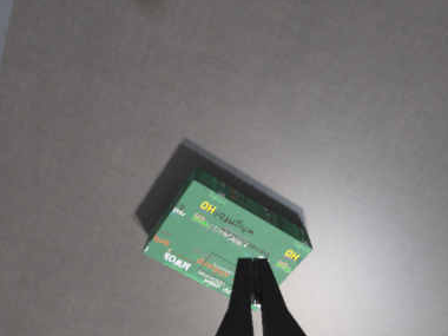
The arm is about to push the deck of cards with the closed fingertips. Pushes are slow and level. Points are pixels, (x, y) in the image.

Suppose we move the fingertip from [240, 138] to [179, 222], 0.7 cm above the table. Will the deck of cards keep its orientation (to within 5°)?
No.
